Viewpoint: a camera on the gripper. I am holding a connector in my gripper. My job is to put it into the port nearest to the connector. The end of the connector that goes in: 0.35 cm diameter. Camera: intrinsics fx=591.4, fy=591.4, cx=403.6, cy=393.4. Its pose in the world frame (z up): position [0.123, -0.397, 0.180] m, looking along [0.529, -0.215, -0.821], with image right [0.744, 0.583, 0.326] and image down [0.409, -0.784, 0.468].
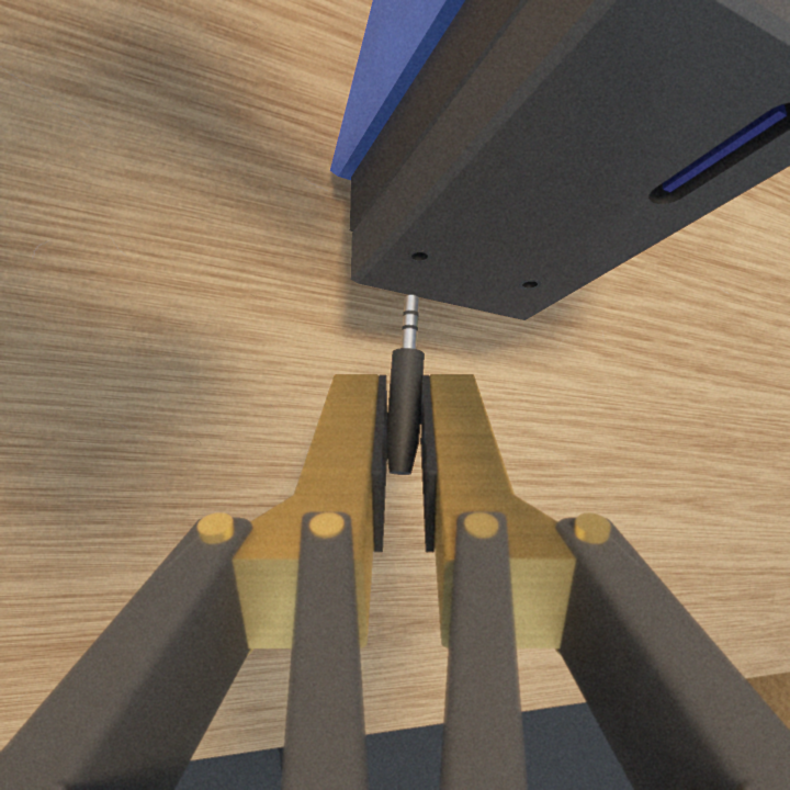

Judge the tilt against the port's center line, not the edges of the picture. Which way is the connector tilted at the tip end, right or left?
Right

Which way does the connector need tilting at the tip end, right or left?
Left

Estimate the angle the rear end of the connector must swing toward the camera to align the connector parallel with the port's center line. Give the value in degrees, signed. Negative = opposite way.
0

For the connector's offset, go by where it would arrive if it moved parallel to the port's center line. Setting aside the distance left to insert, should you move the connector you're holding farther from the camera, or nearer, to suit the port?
Farther

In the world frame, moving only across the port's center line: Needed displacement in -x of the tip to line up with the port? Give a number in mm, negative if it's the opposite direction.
-2.0

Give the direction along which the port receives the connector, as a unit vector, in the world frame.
[-0.24, 0.69, -0.68]

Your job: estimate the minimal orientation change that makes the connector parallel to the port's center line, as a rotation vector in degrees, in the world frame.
[-2, 2, 2]

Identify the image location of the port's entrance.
(419, 256)

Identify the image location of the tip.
(412, 296)

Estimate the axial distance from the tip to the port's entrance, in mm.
10.9 mm

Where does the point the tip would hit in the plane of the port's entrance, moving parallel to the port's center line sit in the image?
(411, 254)

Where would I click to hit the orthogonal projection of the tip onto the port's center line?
(420, 298)
